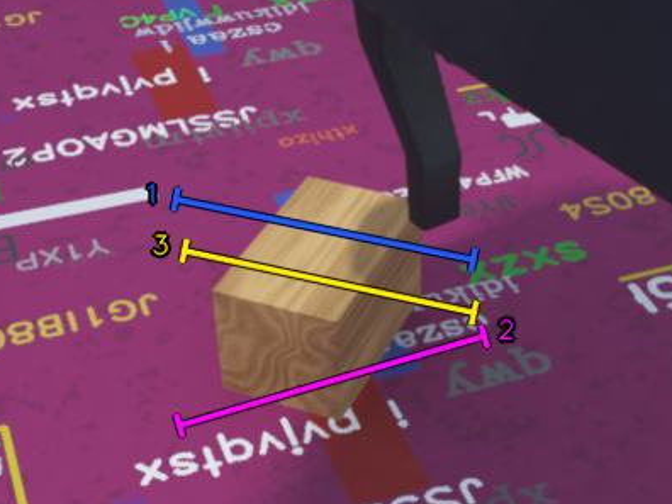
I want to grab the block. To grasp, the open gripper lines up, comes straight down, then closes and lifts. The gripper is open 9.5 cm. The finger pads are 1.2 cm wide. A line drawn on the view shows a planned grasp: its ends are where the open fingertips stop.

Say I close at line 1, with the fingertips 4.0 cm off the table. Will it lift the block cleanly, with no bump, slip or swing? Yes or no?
No
